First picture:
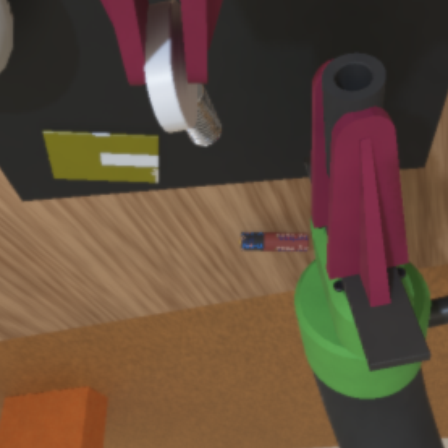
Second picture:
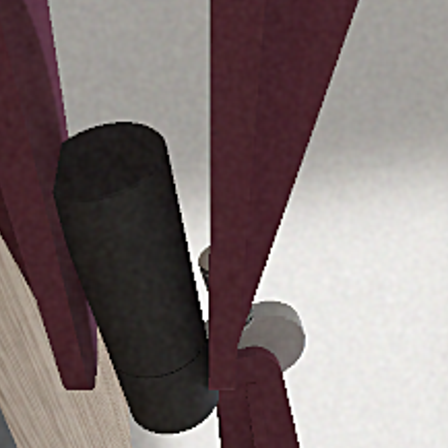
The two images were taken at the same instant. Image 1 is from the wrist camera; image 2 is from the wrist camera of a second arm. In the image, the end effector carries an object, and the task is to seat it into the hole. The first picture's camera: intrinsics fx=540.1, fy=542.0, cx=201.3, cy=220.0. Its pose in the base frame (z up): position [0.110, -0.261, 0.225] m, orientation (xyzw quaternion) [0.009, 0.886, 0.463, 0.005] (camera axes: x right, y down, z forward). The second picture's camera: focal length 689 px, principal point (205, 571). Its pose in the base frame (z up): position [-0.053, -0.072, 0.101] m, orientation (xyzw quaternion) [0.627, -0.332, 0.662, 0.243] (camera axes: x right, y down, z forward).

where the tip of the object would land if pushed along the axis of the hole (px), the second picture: (215, 246)
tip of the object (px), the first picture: (206, 131)
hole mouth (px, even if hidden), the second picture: (174, 398)
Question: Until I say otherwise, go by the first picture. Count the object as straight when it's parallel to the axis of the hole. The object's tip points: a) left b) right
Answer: b
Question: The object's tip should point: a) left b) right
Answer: a
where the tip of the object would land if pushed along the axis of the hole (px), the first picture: (208, 137)
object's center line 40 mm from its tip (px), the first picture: (161, 42)
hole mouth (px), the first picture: (353, 76)
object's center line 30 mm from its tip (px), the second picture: (245, 344)
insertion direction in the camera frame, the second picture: [-0.17, -0.48, -0.86]
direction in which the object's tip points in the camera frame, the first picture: [0.27, 0.37, 0.89]
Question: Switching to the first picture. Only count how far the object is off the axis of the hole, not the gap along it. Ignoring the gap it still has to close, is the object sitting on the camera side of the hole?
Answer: Yes
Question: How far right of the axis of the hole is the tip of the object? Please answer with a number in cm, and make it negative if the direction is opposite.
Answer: -4.50
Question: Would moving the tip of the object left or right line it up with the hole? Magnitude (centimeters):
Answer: right, 4.50 cm
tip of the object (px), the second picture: (216, 256)
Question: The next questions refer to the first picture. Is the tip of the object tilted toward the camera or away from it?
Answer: away
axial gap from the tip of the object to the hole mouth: 0.26 cm
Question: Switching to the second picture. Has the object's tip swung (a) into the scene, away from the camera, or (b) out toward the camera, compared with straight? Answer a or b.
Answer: b
